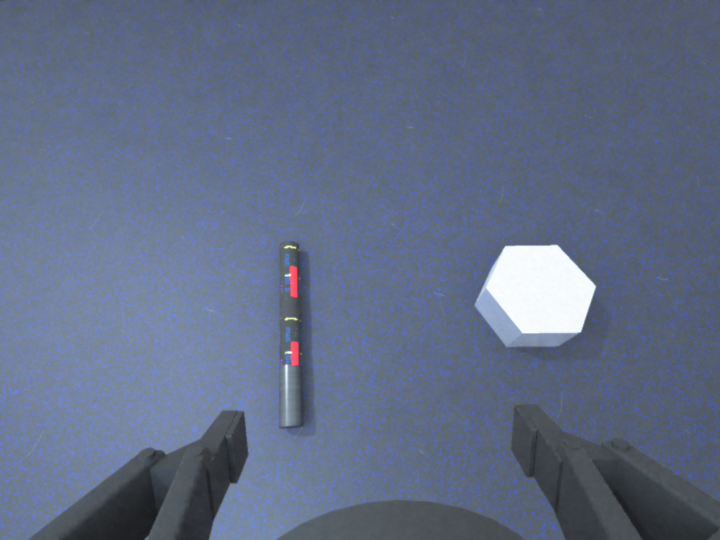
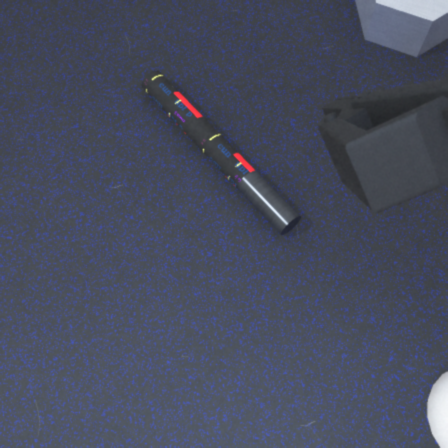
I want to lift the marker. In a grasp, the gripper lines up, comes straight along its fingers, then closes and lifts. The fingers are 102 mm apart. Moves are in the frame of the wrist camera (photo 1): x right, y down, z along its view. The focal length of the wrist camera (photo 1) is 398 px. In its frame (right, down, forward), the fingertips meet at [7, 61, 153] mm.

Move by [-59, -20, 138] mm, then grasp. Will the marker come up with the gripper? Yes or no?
Yes

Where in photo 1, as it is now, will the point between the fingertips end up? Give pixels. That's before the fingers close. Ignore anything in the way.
[288, 327]

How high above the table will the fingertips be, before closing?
14 mm

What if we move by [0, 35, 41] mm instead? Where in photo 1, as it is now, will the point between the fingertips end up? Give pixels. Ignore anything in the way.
[375, 468]

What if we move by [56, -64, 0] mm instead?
[524, 262]

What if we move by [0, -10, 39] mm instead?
[375, 377]

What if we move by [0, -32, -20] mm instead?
[382, 357]
